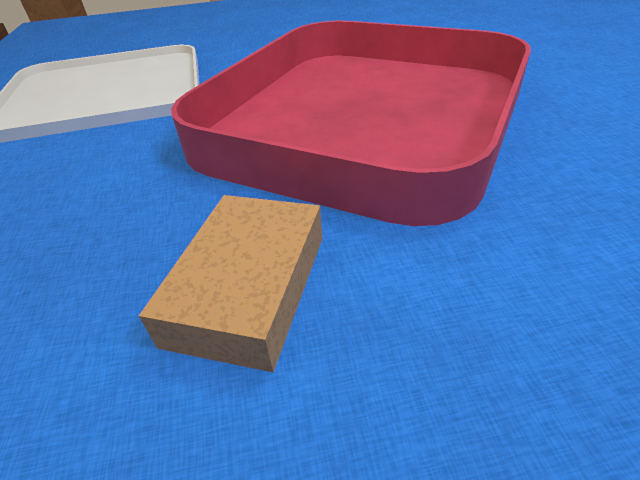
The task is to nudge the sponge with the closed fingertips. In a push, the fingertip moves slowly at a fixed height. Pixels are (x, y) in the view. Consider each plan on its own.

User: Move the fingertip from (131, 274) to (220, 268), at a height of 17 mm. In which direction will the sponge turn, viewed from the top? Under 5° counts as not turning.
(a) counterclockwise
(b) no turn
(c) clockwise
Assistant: b

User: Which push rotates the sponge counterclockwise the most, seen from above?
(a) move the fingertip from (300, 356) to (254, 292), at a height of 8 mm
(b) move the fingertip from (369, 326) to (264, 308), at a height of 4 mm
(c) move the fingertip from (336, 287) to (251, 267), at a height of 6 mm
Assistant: (c)
